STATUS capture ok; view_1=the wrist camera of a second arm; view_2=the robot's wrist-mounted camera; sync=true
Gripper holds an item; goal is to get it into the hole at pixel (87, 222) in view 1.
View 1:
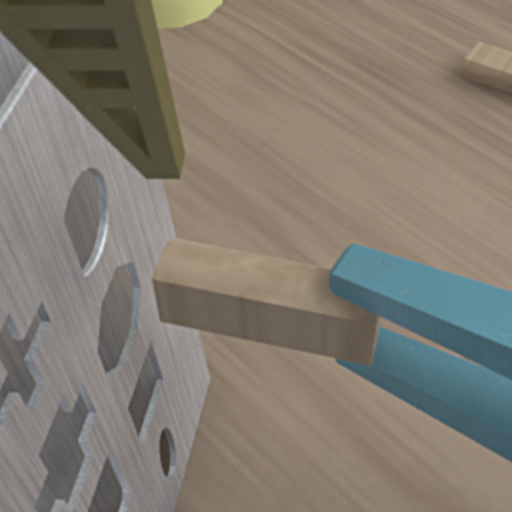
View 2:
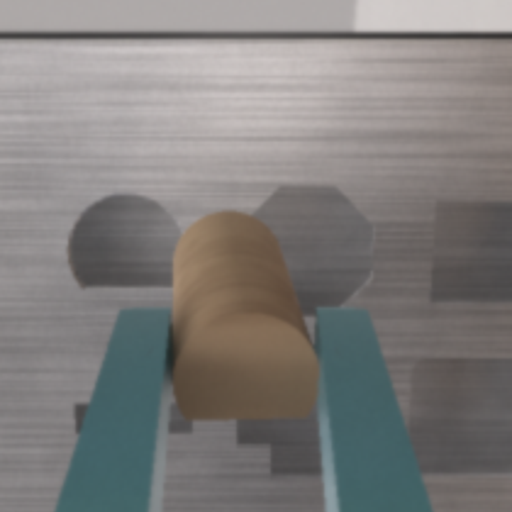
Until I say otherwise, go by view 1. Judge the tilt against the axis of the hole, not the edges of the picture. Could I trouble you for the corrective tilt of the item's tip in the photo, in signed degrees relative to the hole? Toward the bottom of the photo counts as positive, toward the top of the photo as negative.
+6.2°
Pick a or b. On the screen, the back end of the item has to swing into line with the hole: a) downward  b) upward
b
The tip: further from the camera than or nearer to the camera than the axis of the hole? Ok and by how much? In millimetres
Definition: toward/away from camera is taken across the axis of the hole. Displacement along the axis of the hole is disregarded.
Further, 15 mm
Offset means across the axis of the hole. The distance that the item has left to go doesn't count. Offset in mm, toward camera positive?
-15 mm
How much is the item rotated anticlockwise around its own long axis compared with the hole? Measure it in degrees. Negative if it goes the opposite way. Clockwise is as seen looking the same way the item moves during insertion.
0.0
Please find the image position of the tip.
(165, 281)
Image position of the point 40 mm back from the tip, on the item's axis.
(346, 317)
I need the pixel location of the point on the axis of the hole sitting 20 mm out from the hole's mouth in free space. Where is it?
(184, 230)
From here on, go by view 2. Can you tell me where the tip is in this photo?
(228, 264)
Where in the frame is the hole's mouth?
(127, 253)
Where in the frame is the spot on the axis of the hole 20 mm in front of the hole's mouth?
(113, 280)
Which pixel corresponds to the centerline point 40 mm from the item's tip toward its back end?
(243, 359)
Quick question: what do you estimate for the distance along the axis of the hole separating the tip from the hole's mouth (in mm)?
13 mm
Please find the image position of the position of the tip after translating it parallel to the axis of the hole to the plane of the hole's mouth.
(229, 247)
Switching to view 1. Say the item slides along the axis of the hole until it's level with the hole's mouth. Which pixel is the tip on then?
(108, 275)
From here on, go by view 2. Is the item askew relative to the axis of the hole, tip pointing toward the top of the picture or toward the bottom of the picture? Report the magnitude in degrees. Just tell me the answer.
Up, 4.9°
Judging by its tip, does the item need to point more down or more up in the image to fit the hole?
down
